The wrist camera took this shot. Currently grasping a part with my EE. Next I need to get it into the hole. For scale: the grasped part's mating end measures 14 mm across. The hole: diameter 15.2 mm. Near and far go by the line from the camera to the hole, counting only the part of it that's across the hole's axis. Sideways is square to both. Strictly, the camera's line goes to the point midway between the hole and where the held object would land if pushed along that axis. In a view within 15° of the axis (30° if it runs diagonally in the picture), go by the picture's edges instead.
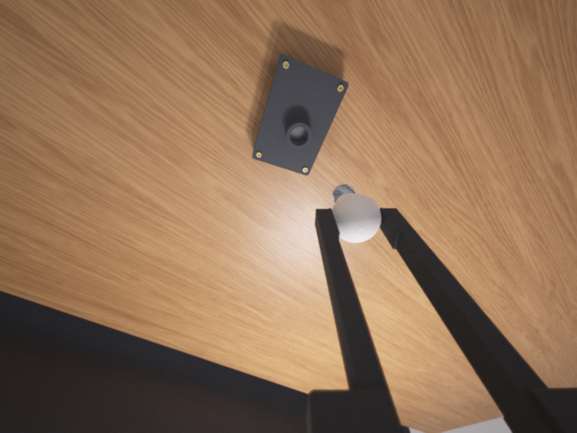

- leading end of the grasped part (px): [342, 193]
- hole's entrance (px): [299, 136]
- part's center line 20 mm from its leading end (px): [350, 209]
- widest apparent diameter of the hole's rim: 19 px
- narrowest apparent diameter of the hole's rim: 18 px
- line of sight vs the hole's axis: 17°
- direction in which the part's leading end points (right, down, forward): [0.00, -0.52, 0.85]
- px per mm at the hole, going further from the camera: 1.2
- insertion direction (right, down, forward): [-0.04, -0.59, 0.81]
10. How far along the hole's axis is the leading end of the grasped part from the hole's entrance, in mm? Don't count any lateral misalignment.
Can't tell exactly from this far: roughly 60 to 82 mm. A closer look would settle it.
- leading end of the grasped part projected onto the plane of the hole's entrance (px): [323, 153]
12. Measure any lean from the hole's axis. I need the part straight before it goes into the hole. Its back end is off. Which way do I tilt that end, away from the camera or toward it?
Away from the camera.
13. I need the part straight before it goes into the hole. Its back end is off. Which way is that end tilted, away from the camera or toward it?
Toward the camera.
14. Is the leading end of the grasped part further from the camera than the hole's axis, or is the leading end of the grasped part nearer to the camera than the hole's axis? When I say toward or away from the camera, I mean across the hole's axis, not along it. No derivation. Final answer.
further
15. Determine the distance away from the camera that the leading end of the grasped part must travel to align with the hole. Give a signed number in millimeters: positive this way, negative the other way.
-22
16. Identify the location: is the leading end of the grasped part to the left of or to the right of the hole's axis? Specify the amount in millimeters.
13 mm right
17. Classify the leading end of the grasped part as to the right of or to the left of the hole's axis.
right
